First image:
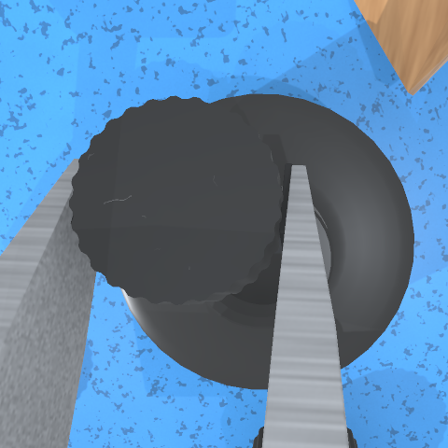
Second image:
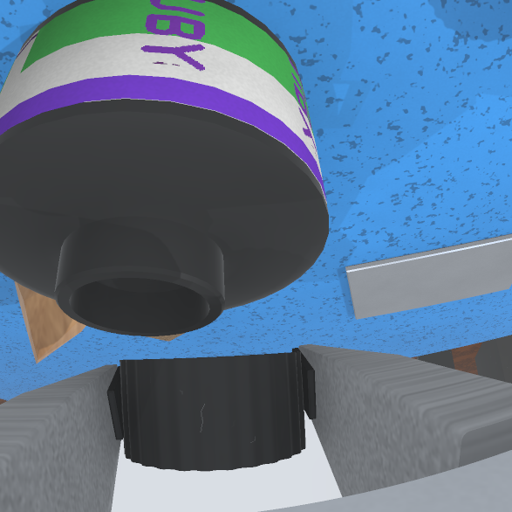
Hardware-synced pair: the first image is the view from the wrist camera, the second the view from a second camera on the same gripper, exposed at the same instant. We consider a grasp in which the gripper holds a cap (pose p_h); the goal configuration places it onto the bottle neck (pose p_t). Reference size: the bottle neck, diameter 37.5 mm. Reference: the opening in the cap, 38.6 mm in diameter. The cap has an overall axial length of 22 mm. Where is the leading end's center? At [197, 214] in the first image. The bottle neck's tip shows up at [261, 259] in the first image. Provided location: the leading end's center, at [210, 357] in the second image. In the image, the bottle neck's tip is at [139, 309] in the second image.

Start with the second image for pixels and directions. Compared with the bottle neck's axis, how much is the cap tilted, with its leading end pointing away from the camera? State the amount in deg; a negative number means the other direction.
-16.6

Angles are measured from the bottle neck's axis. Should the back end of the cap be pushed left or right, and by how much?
Left, 2.8°

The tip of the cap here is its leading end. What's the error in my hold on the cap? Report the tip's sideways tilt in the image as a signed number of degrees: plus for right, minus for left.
-2.8°

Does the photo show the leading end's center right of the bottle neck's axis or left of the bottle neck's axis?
right

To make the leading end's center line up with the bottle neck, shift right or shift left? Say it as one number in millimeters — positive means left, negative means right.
+16.1

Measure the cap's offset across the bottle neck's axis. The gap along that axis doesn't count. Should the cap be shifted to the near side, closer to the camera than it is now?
Yes

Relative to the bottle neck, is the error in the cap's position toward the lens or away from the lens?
Away from the lens
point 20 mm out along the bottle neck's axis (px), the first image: [255, 279]
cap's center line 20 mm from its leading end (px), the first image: [178, 199]
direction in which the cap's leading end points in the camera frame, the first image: [-0.01, 0.14, 0.99]
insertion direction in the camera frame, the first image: [-0.02, -0.15, 0.99]
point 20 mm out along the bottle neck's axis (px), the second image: [135, 399]
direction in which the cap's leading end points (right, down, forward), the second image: [-0.05, -0.97, 0.24]
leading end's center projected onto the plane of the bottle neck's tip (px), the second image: [209, 327]
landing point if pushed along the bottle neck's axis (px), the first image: [202, 210]
